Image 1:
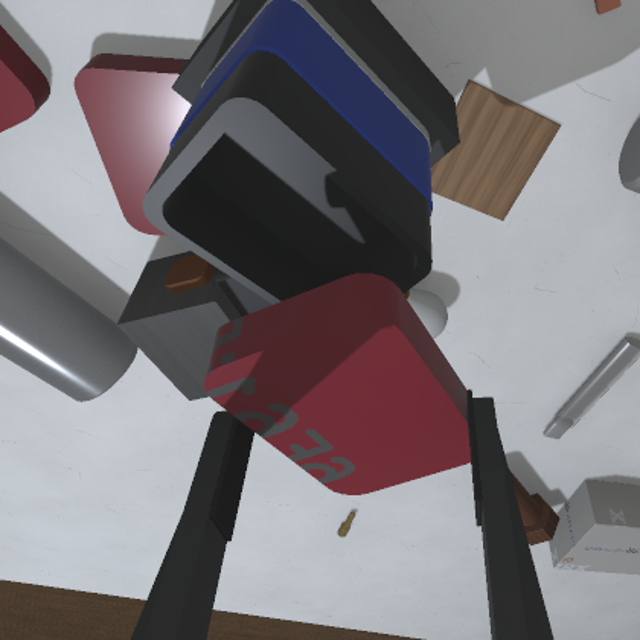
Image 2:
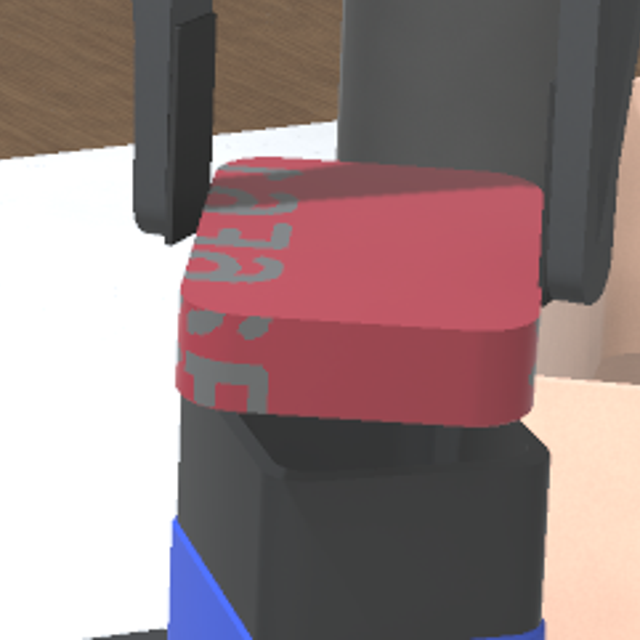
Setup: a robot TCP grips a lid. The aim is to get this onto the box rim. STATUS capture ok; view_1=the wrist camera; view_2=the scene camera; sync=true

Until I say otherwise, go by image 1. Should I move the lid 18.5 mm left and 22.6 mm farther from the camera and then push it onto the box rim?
No. That move goes the wrong way. Tilt the lid's back end 3.0 degrees left and 2.1 degrees closer to the camera, pivoting on its leading end. Twist it 18.7 degrees counterclockwise, as seen from its back end. Shift the lid 18.5 mm left and 22.6 mm closer to the camera. Then push it straight on.
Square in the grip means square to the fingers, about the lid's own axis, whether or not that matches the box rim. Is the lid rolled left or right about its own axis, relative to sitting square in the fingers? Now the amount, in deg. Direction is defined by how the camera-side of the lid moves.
left, 21.4 degrees
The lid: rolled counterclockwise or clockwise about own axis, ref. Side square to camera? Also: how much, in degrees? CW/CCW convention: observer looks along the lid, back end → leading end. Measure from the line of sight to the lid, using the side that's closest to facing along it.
counterclockwise, 29.7 degrees
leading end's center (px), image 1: [359, 380]
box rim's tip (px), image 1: [296, 239]
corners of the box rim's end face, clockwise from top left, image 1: [239, 83], [442, 264], [335, 345], [131, 211]
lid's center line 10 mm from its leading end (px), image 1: [359, 414]
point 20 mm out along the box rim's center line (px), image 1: [284, 296]
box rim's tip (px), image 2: [361, 405]
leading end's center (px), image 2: [364, 330]
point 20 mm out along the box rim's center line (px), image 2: [367, 264]
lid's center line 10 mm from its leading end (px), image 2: [369, 256]
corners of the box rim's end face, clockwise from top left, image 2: [173, 350], [439, 336], [563, 464], [271, 484]
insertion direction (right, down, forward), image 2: [-0.07, 0.98, 0.21]
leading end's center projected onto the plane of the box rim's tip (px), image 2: [357, 478]
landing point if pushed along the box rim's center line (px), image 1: [364, 324]
